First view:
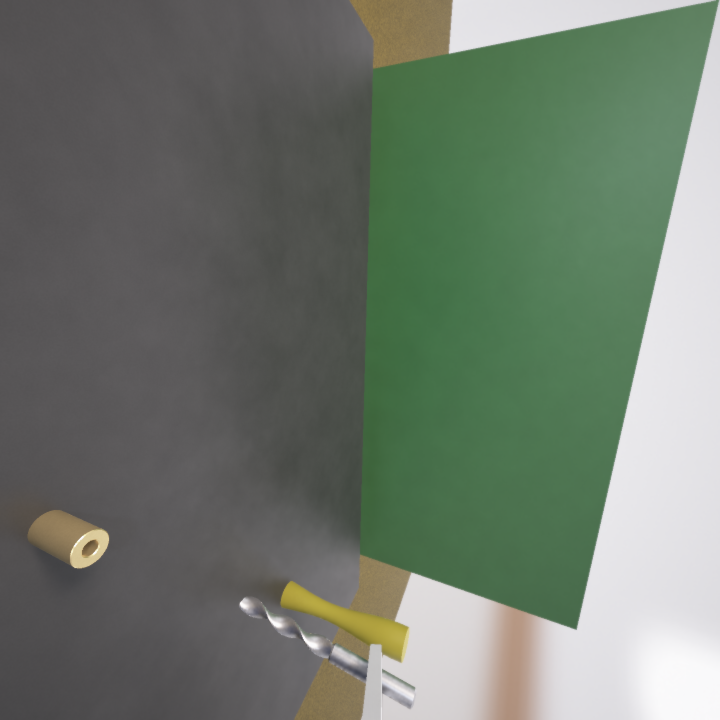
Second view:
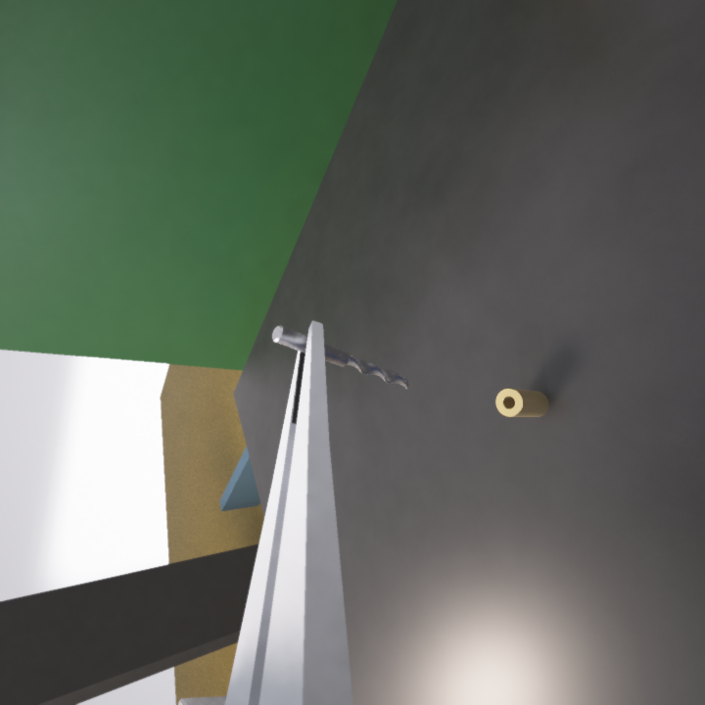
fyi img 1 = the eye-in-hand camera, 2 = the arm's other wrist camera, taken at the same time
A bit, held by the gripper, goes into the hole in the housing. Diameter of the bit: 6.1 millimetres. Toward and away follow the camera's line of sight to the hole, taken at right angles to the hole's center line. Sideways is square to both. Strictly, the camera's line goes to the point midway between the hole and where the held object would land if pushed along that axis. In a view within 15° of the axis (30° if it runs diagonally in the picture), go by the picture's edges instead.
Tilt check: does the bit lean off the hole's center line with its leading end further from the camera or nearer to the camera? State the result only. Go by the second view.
Further

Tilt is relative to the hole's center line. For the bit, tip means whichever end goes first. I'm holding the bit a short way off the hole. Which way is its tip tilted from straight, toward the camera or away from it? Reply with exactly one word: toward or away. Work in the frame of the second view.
away

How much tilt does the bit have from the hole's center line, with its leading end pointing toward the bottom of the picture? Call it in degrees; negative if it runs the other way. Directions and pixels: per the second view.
10.4

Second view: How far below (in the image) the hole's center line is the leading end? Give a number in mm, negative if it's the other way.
-6.1

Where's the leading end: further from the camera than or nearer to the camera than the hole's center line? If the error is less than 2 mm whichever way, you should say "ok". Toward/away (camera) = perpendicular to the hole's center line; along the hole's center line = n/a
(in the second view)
Further
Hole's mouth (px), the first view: [90, 548]
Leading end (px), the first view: [243, 601]
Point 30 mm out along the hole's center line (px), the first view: [134, 570]
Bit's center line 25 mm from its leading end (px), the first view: [297, 632]
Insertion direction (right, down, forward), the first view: [-0.92, -0.12, 0.37]
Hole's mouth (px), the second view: [508, 402]
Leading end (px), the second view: [405, 383]
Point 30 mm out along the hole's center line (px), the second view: [479, 400]
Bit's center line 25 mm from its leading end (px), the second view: [369, 369]
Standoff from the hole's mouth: 82.3 mm
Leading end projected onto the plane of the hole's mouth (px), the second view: [500, 391]
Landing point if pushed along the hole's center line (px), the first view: [108, 538]
